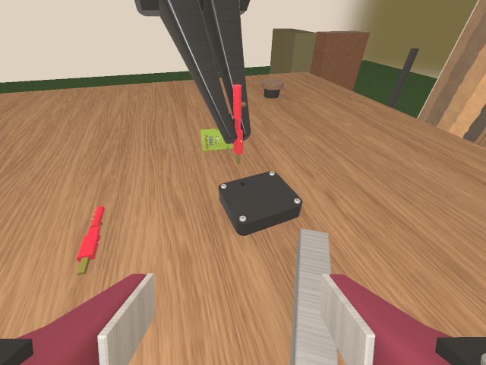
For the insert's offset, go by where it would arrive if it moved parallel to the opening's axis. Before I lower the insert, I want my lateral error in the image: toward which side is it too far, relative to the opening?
The left.
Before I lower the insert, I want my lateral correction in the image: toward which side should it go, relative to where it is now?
The right.
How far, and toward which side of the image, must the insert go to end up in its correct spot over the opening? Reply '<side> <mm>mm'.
right 4mm
